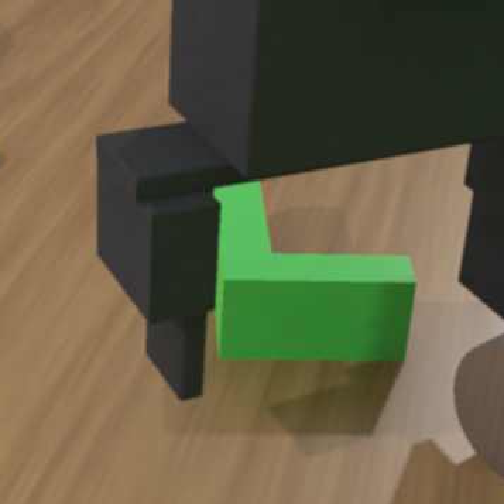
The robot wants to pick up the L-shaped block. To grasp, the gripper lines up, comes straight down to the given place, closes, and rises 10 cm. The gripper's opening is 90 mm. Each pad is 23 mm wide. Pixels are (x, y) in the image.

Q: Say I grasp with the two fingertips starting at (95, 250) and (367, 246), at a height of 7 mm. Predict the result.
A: It's held firmly, and lifts cleanly.
